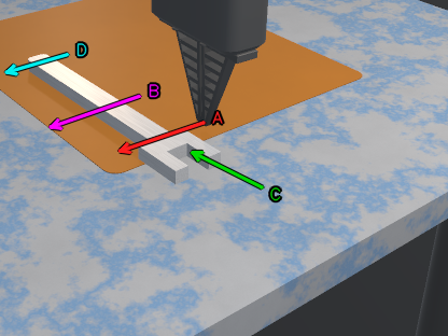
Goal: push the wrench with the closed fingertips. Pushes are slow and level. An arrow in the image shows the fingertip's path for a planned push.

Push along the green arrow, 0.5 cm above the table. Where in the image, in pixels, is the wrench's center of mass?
(115, 113)

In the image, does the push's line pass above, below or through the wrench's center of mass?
Through it

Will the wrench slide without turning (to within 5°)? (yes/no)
yes
